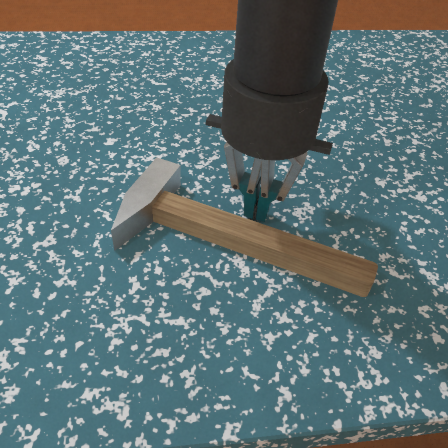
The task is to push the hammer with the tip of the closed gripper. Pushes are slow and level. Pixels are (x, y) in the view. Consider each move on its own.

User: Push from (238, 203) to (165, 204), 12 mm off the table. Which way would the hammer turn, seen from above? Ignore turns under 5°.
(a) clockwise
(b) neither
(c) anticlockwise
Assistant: a

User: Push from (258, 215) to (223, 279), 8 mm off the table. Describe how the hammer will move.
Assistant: It slides, and turns clockwise by about 40° (seen from above).

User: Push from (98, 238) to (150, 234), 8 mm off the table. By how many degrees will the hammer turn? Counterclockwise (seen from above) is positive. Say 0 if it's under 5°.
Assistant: 37

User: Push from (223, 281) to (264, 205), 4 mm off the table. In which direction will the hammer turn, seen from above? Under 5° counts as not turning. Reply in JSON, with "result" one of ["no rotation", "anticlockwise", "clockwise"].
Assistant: {"result": "anticlockwise"}

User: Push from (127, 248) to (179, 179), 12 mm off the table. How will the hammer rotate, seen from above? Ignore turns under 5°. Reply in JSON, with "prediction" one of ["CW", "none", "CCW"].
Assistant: {"prediction": "CCW"}

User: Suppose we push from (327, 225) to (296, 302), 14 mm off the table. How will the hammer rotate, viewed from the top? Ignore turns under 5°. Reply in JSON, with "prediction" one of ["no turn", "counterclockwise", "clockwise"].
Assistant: {"prediction": "clockwise"}

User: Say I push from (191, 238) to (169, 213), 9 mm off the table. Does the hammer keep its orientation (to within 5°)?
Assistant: No

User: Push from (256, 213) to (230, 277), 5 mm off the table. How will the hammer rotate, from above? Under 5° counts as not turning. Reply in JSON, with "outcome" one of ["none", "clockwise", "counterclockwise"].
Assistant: {"outcome": "clockwise"}

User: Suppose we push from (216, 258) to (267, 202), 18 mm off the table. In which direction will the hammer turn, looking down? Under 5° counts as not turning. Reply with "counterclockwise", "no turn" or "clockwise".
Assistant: counterclockwise

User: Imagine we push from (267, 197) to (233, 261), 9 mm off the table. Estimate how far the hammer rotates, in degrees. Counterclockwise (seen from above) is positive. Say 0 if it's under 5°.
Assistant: -30
